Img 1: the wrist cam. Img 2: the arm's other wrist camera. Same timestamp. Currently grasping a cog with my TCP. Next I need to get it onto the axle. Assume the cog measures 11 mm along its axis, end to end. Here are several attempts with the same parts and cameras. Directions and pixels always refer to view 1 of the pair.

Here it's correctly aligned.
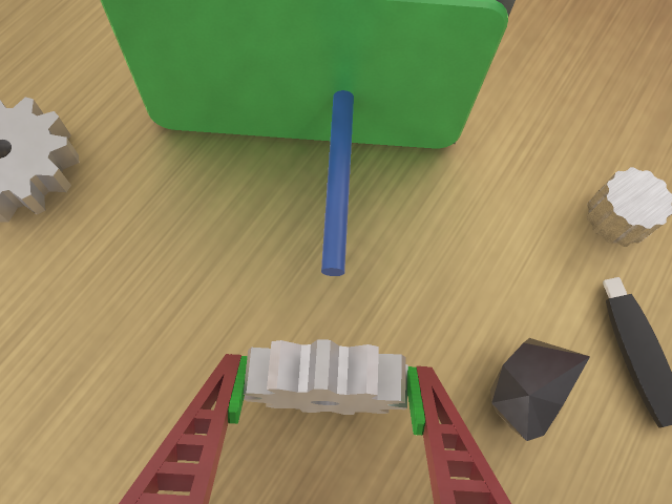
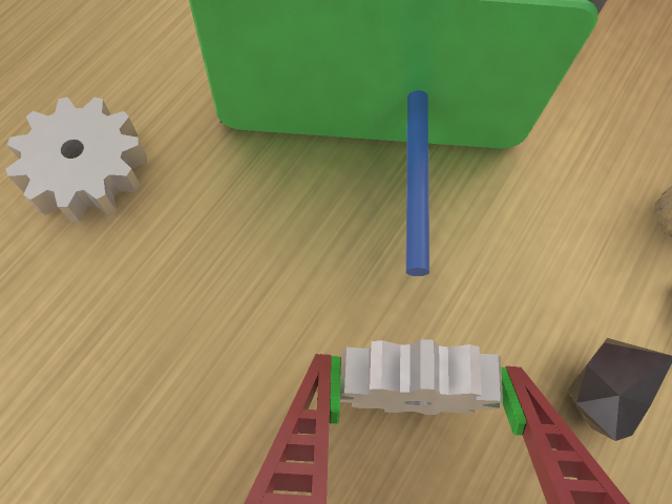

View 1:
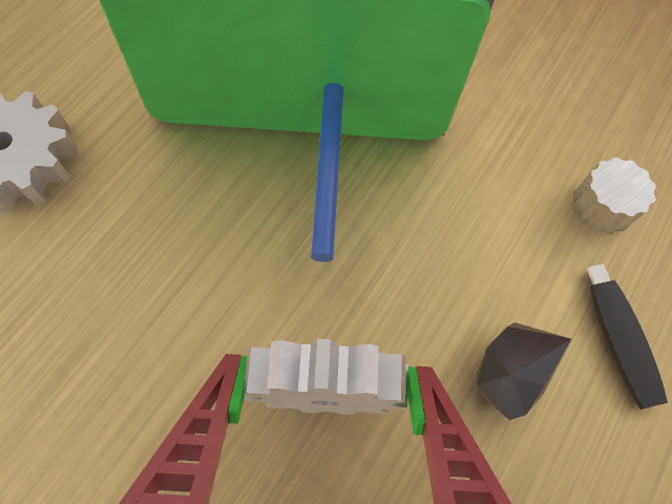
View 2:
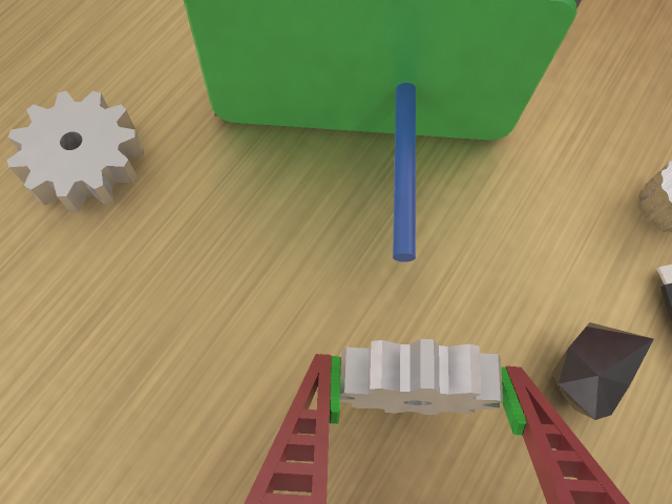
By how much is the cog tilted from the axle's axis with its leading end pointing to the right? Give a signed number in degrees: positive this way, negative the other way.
-0.1

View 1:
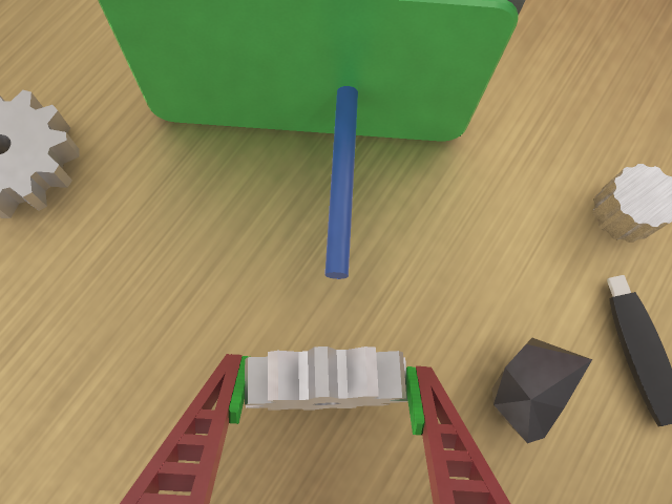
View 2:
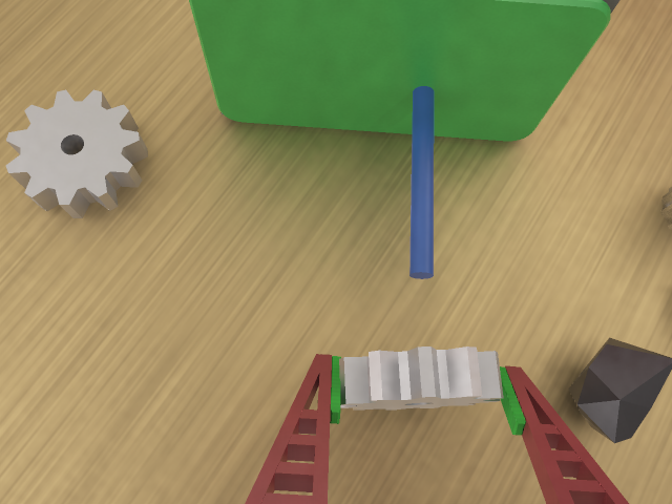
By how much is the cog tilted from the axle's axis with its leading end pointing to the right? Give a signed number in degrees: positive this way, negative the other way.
-5.4

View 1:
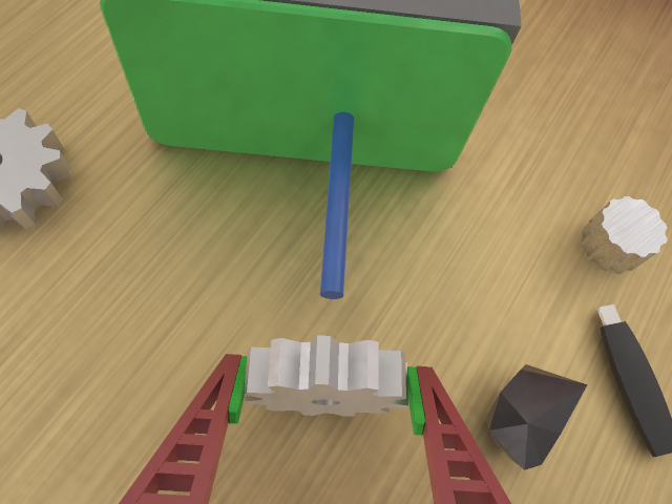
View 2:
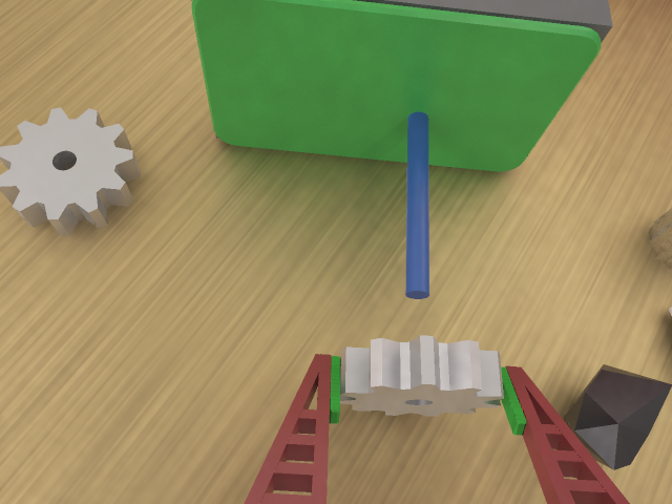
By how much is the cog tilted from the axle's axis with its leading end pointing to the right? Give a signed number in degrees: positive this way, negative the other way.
-1.8
